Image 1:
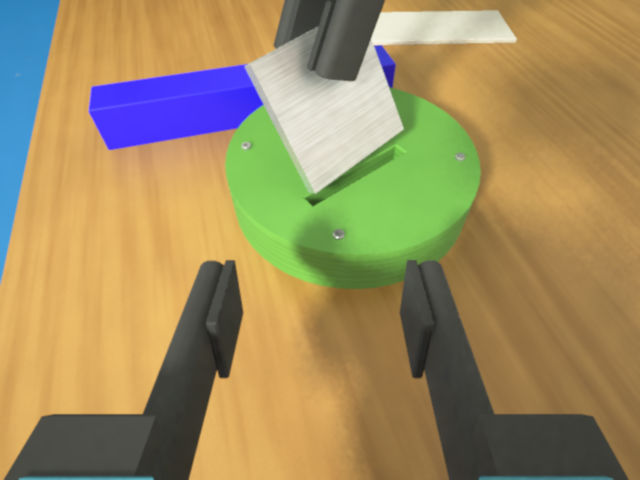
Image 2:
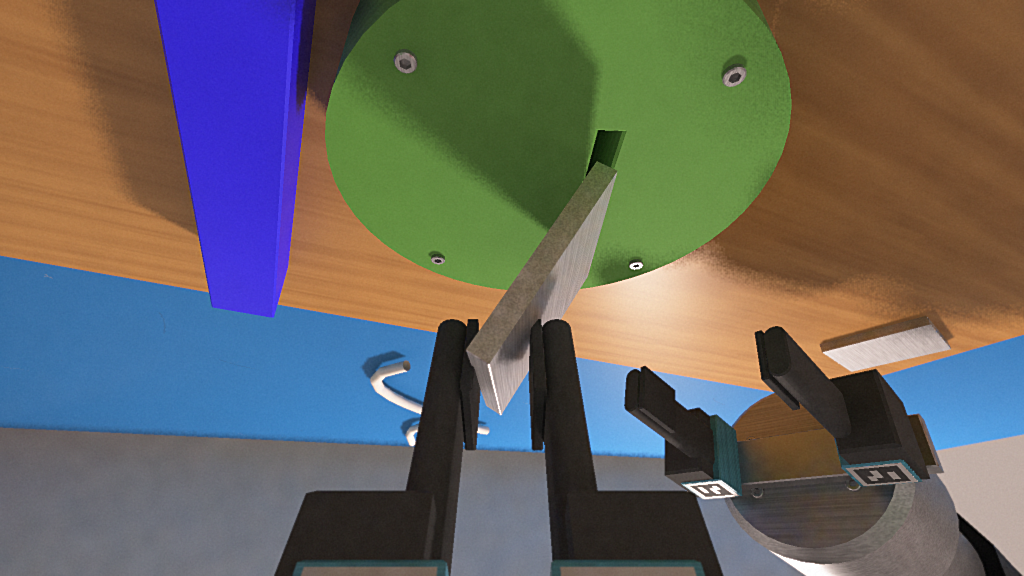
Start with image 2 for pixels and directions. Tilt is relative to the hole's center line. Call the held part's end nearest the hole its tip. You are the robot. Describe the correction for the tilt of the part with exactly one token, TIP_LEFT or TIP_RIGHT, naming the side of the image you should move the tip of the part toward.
TIP_LEFT
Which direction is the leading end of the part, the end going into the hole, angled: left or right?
right
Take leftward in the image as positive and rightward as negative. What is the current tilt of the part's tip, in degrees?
-32.5°
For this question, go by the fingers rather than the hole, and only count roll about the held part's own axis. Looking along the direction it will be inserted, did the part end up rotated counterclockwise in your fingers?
Yes
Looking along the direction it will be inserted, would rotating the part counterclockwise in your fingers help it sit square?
No
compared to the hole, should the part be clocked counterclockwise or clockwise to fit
clockwise
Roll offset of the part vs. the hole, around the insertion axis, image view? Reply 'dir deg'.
ccw 2.7
